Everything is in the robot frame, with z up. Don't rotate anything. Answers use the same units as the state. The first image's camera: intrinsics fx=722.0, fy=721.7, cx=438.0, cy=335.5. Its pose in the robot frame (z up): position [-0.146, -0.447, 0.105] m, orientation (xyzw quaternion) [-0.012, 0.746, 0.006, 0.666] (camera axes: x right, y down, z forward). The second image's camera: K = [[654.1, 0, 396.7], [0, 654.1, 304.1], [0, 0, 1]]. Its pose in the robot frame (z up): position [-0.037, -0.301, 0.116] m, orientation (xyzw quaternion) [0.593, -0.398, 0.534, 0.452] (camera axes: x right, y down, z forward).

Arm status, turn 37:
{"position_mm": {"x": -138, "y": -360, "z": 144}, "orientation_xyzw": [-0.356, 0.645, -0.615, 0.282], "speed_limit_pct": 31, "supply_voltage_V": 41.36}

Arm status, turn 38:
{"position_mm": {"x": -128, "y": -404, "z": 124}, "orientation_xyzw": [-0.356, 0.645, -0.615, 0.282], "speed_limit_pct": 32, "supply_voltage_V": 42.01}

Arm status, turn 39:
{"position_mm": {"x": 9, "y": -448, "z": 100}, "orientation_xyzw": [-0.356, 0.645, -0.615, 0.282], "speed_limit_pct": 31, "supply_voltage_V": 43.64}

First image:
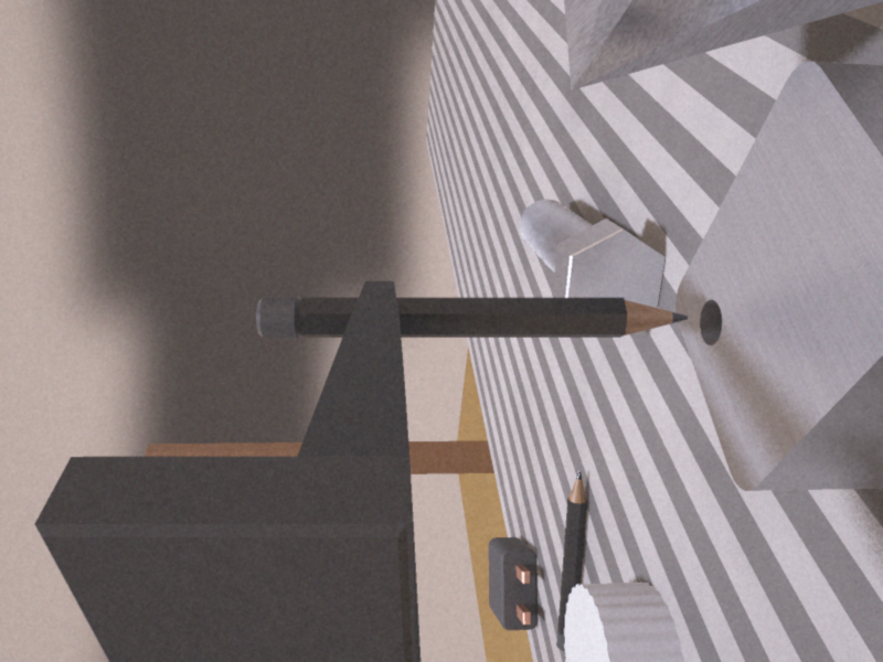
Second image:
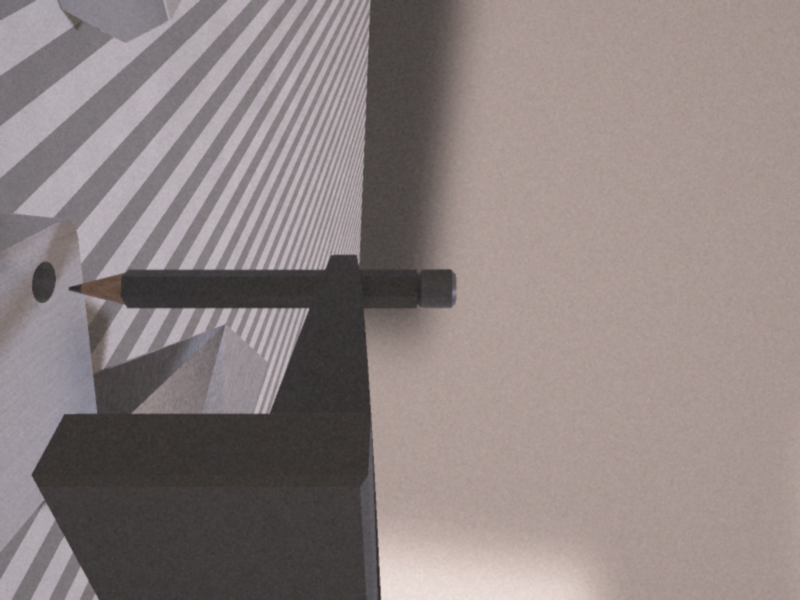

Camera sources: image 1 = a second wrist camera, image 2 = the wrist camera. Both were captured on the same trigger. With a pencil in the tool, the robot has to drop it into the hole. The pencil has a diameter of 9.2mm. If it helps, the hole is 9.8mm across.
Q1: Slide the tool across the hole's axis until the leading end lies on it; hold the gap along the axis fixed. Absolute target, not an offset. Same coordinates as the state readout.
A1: {"x": 10, "y": -447, "z": 100}

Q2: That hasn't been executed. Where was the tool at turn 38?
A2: {"x": -128, "y": -404, "z": 124}
